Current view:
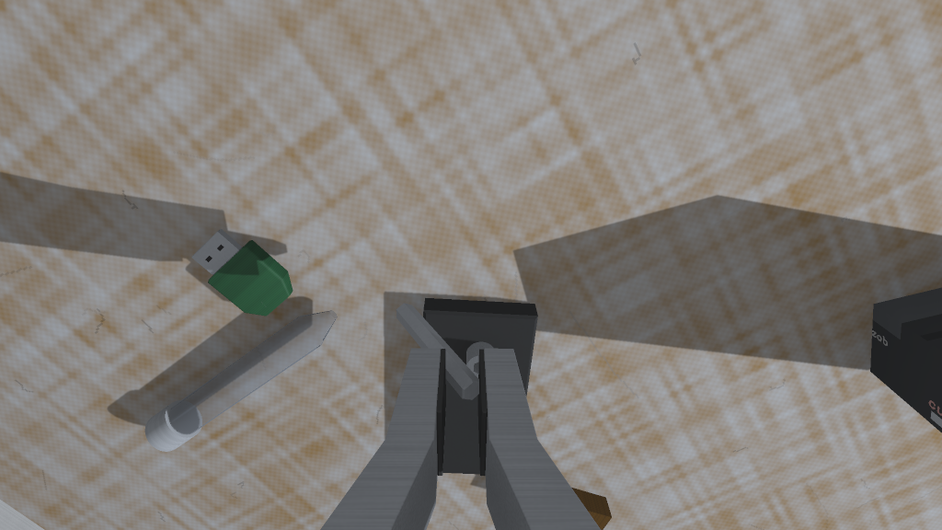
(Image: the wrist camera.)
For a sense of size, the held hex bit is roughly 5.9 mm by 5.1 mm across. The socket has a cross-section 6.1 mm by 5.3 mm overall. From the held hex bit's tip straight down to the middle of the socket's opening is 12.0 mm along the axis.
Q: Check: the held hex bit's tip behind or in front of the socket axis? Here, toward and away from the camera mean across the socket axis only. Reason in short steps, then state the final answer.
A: Tip at (404, 311), socket at (481, 368)
Gap along the axis ≈ 12.0 mm
Pushed straight in, it lands at (408, 291)
Its miss has a component of 71.9 px toward the viewer
Scale that way ≈ 2.59 px/mm
Offset = 71.9 / 2.59 = 27.8 mm
Final answer: In front
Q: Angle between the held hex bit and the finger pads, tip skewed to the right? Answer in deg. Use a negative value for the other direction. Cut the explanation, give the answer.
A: -29
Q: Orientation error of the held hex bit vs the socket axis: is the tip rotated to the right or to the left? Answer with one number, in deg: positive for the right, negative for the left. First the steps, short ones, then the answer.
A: Tip at (404, 311)
30 mm back along its center line: (451, 366)
If it were straight, that would be at (390, 373)
The difference has a component of 59.1 px to the right
At about 4.07 px/mm, that's 59.1 / 4.07 = 14.5 mm
Its back end leans asin(14.5 / 30) = 29° that way, so its tip points to the left
Final answer: -29
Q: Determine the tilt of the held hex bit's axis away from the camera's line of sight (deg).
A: 37°
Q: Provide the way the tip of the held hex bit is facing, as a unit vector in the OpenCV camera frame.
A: [-0.49, -0.39, 0.78]
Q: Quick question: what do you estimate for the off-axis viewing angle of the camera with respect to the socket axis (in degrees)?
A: 37°
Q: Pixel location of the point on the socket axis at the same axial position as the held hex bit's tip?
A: (482, 390)
